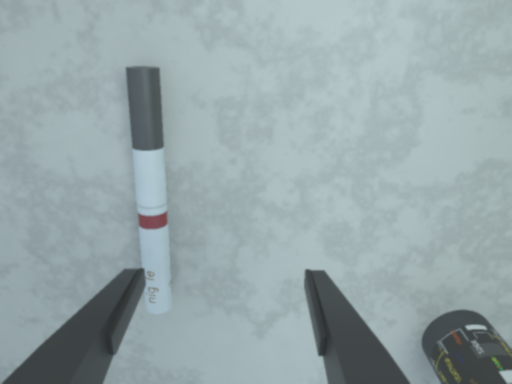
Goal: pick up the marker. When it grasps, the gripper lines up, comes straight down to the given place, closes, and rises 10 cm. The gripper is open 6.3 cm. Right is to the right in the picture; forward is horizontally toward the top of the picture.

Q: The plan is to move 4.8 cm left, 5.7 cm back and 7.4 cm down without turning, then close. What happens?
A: It's held firmly, and lifts cleanly.

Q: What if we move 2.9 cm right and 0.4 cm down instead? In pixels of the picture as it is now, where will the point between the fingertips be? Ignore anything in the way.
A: (296, 270)

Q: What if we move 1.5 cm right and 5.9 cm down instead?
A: (261, 215)

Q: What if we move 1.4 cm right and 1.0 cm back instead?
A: (259, 296)

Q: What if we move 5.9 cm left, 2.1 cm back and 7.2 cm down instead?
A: (132, 238)
